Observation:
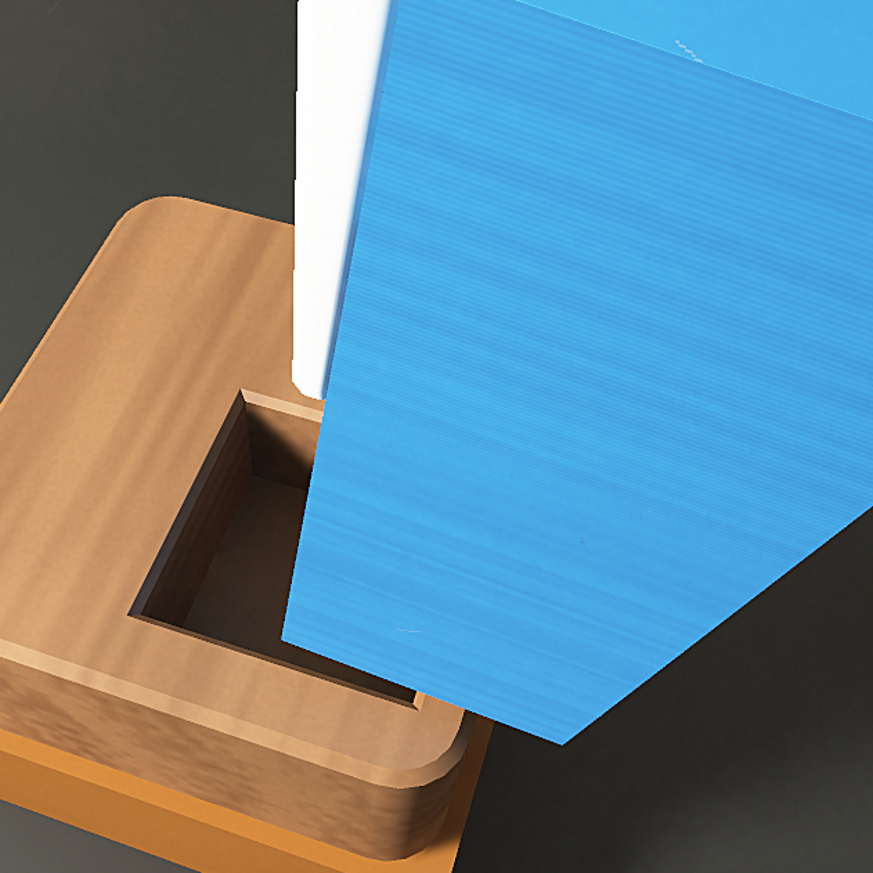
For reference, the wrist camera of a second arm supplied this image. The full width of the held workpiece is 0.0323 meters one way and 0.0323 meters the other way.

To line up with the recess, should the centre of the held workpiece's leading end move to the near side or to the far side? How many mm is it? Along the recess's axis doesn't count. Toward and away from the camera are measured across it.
Far side, 5.1 mm
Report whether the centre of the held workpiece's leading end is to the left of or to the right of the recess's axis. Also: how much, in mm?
Right, 16.9 mm
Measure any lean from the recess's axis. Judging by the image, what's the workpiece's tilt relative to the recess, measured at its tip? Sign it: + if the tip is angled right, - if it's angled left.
-6°
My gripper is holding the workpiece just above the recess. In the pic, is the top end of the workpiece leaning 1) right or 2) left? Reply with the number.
1
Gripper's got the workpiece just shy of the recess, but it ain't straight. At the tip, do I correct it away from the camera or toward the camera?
Toward
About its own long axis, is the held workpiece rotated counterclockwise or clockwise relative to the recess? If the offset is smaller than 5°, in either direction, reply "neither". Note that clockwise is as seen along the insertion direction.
neither
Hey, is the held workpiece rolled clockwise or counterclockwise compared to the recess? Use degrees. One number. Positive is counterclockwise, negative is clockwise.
0
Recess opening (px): (322, 535)
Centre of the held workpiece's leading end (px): (463, 563)
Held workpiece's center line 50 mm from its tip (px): (606, 306)
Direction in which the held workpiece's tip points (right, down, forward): [-0.10, 0.41, 0.91]
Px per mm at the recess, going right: 8.2
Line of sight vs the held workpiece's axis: 25°
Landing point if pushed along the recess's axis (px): (458, 586)
